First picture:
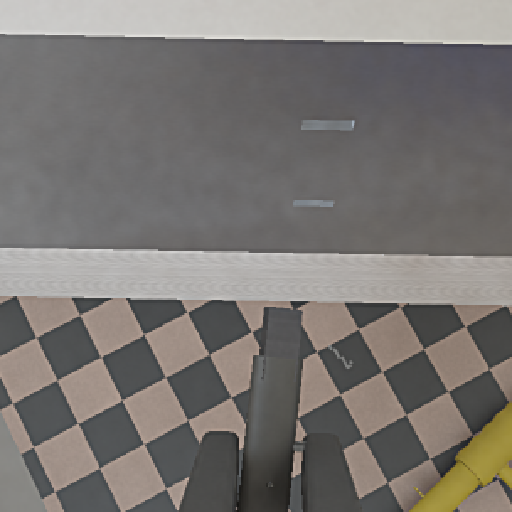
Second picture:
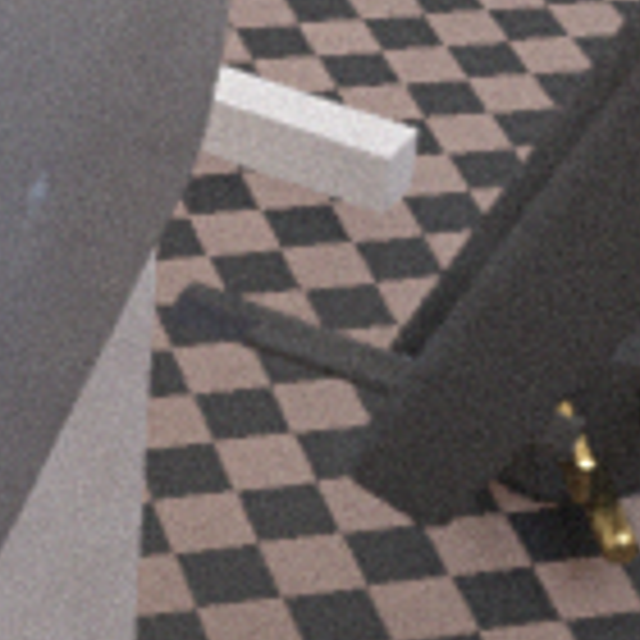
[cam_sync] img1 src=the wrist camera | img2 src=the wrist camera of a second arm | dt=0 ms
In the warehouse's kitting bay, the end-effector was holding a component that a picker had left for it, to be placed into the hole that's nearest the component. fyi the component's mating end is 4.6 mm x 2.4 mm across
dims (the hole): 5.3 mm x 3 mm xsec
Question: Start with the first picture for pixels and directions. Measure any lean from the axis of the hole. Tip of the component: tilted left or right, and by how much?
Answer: Right by 5°
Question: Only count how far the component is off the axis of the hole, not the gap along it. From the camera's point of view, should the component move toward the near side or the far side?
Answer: Toward the near side.
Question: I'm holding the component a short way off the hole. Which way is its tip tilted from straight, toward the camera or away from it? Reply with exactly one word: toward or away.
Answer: toward
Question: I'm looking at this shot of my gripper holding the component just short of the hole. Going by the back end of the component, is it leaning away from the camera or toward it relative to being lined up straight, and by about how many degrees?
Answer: Away from the camera, 7°
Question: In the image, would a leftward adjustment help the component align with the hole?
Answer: No
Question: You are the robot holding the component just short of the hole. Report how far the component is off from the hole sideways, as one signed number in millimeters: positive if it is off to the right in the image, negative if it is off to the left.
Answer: -3.8 mm
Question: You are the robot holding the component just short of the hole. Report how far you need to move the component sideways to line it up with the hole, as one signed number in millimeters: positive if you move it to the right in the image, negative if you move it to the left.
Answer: +3.8 mm
